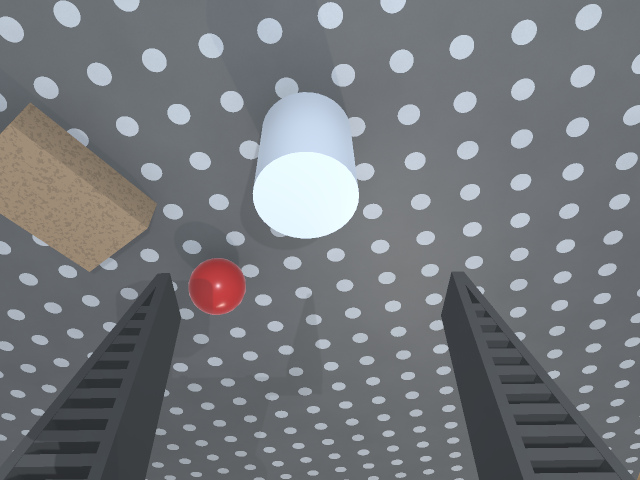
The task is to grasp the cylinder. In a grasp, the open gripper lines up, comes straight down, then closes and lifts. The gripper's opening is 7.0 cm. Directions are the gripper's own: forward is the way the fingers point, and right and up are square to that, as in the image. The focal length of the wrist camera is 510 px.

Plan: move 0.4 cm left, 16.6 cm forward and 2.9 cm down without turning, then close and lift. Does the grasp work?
No

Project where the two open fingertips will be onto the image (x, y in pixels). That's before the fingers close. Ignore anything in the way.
(238, 108) and (367, 108)

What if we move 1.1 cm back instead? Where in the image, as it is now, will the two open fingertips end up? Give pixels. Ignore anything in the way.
(166, 331) and (455, 328)

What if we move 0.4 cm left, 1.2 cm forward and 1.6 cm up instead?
(159, 218) and (432, 217)

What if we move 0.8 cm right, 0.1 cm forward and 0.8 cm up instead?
(202, 271) and (482, 269)

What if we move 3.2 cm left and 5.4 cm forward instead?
(113, 179) and (320, 179)
